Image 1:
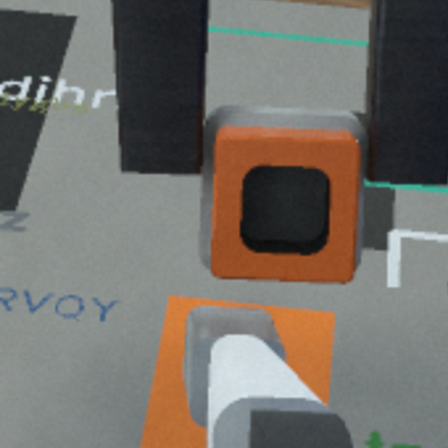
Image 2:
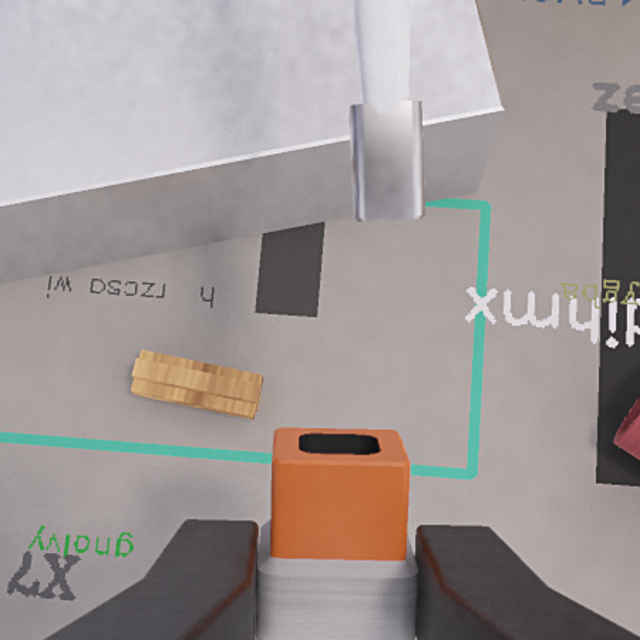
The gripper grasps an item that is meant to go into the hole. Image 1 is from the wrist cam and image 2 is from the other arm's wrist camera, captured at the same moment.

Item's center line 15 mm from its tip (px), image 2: (384, 95)
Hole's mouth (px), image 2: (338, 443)
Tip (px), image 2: (388, 219)
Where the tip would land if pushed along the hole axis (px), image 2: (380, 423)
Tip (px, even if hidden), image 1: (227, 348)
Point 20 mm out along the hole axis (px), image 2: (344, 279)

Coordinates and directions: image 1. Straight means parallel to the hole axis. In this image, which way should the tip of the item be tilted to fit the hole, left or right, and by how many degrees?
Right, 4.2 degrees

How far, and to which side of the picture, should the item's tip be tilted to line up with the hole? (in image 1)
4.2° to the right
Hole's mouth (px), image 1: (285, 210)
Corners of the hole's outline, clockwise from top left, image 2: (298, 432), (376, 434), (382, 455), (298, 453)

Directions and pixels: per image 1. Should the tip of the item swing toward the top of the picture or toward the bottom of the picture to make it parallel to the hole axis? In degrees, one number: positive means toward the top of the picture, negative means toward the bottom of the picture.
-2.2

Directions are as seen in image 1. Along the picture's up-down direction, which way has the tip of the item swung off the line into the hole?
Upward
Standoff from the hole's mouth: 2.64 cm
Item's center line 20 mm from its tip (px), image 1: (243, 400)
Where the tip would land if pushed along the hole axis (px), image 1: (228, 302)

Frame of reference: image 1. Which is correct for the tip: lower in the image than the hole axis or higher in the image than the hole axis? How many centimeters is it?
1.04 cm lower
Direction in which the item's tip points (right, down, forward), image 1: [-0.05, -0.16, 0.99]
